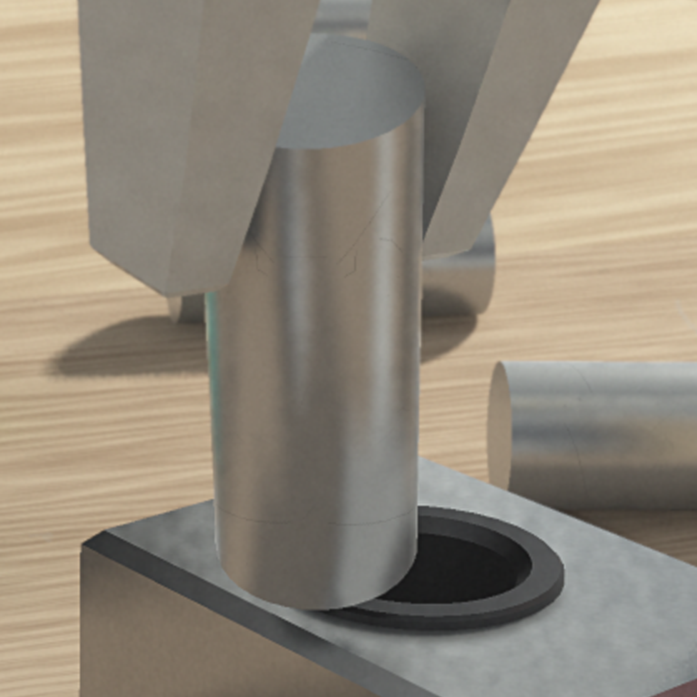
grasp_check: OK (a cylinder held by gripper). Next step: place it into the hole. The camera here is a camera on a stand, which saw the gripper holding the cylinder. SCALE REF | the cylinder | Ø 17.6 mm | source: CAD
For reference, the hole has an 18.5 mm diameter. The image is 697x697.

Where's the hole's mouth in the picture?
(415, 557)

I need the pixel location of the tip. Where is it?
(316, 543)

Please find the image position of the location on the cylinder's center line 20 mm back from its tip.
(313, 359)

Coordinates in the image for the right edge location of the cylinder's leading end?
(417, 545)

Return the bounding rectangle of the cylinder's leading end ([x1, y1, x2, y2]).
[216, 480, 416, 609]

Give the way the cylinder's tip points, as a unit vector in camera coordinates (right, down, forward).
[0.06, 0.79, 0.61]

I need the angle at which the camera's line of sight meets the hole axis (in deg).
67.5

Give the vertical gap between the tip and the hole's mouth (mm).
4

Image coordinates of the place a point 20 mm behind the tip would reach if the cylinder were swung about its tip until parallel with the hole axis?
(324, 326)

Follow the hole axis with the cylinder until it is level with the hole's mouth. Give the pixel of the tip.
(314, 588)

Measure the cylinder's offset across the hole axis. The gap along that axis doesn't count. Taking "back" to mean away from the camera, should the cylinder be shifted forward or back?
back

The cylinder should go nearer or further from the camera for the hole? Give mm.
Further, 8 mm.

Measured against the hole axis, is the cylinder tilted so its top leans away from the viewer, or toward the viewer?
toward

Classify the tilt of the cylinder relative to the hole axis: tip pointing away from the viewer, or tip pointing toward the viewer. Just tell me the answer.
away

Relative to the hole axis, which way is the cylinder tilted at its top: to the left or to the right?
left

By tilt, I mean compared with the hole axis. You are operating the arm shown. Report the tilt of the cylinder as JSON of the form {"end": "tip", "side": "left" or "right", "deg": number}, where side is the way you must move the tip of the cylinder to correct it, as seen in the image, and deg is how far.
{"end": "tip", "side": "left", "deg": 2.0}
